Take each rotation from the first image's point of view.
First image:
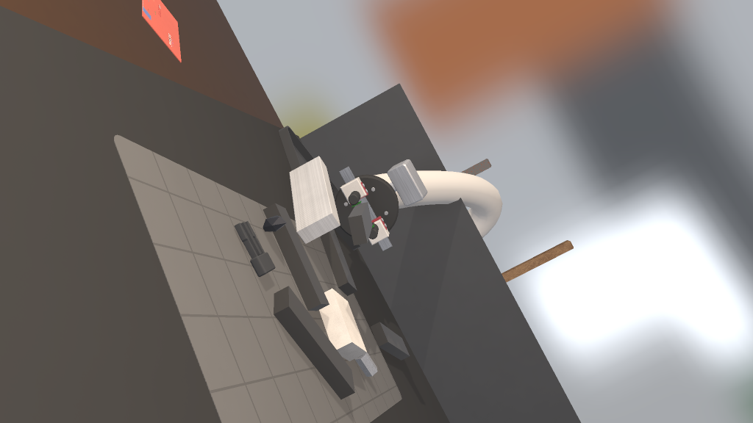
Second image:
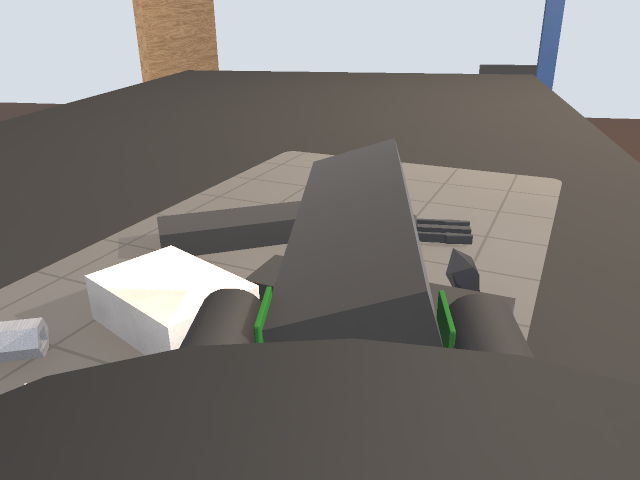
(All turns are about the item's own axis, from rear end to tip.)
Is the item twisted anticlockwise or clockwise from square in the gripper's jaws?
Clockwise
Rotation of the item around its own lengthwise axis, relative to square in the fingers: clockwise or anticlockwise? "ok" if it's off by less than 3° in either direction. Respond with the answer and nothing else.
Clockwise
